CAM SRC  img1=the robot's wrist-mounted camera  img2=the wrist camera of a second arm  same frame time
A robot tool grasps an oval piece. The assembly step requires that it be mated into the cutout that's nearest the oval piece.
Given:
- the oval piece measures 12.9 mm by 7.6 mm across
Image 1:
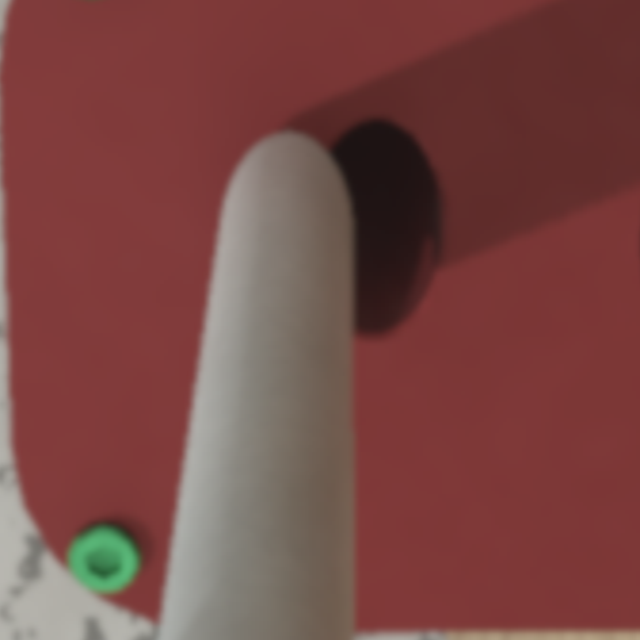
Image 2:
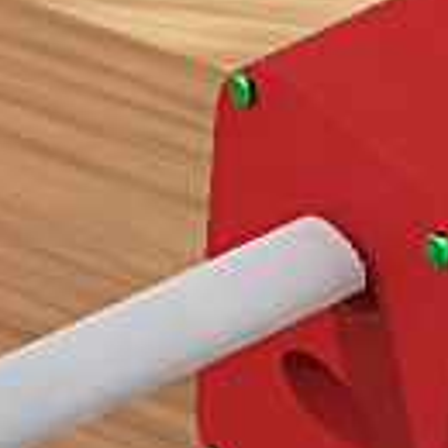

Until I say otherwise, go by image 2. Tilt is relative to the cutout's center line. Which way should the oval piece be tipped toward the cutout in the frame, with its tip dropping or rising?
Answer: rising
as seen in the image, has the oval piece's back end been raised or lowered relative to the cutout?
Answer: it's been raised.
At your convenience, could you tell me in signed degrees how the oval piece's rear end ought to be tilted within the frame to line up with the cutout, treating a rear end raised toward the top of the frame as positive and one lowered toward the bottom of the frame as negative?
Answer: -2°
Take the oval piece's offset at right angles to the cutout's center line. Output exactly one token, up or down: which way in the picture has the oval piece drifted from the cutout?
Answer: up
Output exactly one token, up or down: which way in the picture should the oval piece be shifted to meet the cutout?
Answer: down
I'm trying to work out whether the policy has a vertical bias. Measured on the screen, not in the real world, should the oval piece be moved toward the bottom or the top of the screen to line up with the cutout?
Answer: Bottom
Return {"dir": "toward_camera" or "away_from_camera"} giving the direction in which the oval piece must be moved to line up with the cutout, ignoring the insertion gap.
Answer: {"dir": "away_from_camera"}
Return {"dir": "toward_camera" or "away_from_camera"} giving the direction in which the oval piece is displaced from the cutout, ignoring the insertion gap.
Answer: {"dir": "toward_camera"}
